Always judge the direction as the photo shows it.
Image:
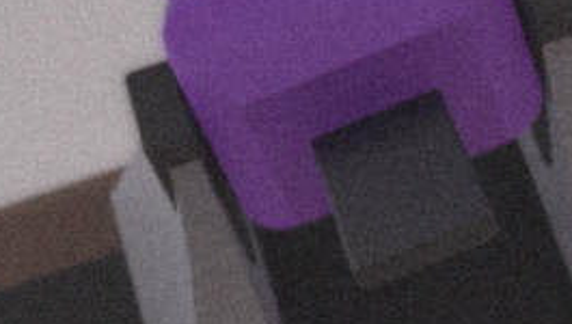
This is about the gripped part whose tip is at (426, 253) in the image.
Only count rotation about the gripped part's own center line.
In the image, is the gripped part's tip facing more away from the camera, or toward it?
toward

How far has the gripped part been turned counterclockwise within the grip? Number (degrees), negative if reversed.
5
